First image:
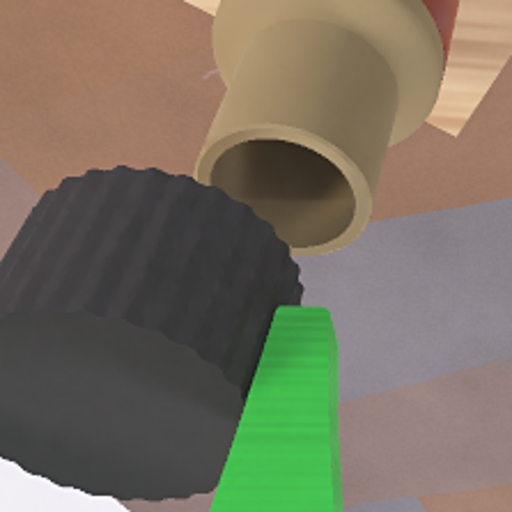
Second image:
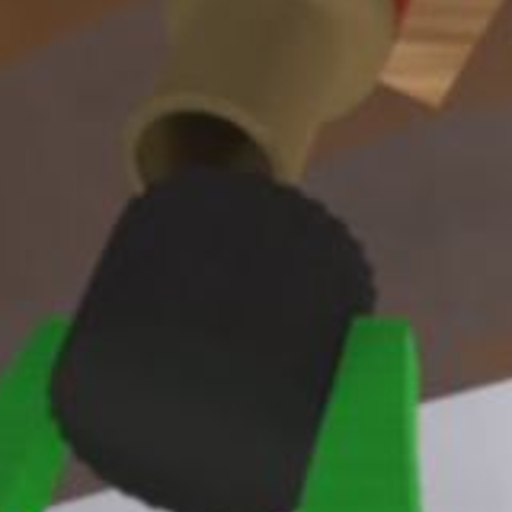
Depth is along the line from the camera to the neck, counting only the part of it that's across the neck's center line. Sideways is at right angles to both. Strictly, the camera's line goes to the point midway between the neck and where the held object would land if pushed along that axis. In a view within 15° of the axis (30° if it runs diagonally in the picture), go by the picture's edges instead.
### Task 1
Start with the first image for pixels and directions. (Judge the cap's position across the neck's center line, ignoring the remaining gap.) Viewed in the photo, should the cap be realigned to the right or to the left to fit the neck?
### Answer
Right
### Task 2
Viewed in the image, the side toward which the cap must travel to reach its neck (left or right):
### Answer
Right
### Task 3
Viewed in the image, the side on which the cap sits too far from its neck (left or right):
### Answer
Left
